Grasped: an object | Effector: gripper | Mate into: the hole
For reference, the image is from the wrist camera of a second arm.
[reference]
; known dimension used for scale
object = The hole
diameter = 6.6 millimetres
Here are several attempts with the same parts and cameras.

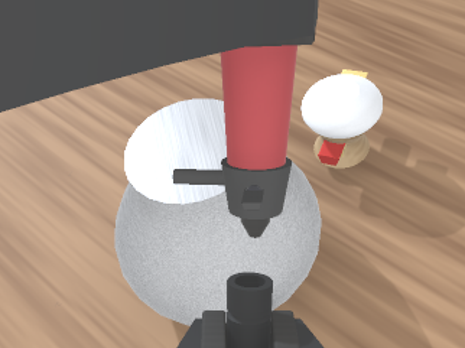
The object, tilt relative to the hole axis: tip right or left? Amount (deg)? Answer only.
right, 1°
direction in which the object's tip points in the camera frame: [0.01, 0.90, 0.44]

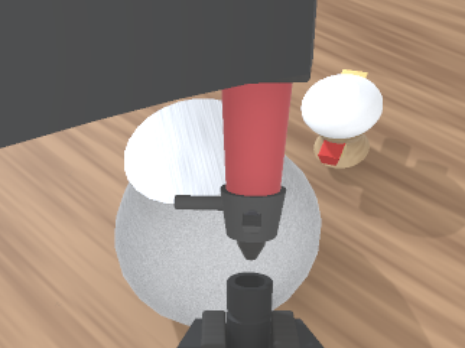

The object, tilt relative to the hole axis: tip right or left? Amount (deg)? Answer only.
0°
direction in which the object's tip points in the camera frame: [-0.01, 0.92, 0.39]

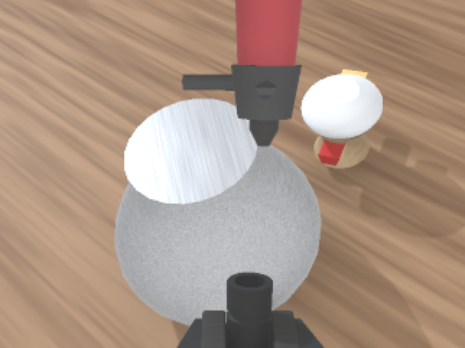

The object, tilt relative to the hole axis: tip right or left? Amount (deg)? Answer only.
0°
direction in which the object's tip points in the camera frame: [-0.01, 0.93, 0.36]

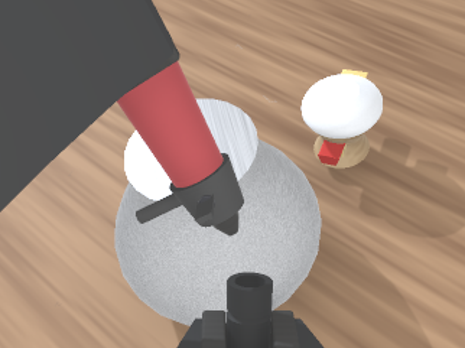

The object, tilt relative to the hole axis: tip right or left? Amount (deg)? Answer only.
right, 28°
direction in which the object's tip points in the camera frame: [0.46, 0.76, 0.45]

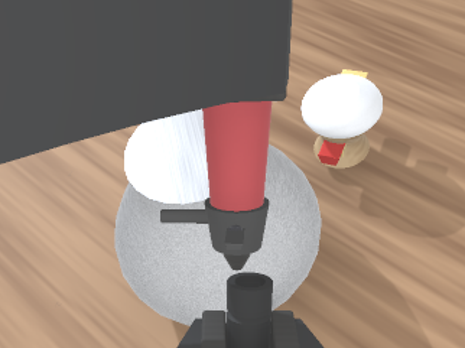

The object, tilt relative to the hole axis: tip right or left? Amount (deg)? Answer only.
right, 1°
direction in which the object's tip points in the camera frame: [0.01, 0.90, 0.44]

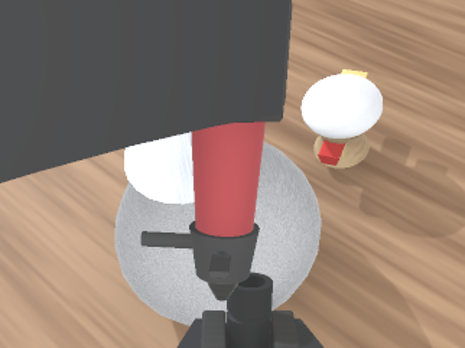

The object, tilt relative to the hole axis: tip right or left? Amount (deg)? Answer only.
left, 1°
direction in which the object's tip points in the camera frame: [-0.03, 0.92, 0.39]

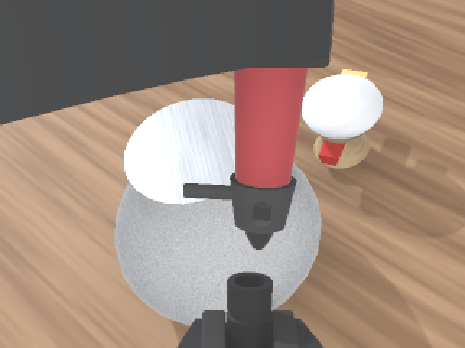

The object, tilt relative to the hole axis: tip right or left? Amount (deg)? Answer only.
left, 2°
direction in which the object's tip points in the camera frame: [-0.03, 0.89, 0.46]

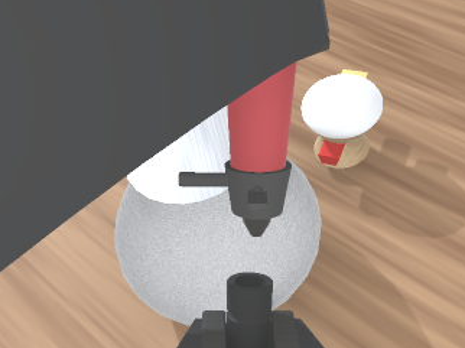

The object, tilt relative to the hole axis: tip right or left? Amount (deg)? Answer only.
right, 1°
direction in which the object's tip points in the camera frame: [0.01, 0.90, 0.44]
